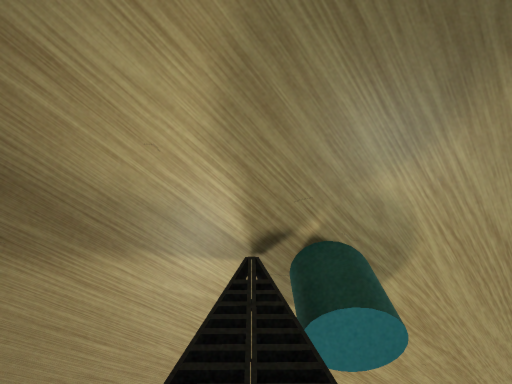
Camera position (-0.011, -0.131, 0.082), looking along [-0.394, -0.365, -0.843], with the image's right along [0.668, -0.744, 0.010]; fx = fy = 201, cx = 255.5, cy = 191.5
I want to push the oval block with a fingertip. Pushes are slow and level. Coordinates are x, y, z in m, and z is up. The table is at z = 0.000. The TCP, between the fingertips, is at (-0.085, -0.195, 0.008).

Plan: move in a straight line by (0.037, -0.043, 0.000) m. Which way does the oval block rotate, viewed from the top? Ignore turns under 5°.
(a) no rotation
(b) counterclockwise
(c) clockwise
c

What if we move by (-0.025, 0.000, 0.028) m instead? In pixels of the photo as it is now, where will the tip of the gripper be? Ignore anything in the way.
(218, 337)

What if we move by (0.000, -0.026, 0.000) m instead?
(283, 283)
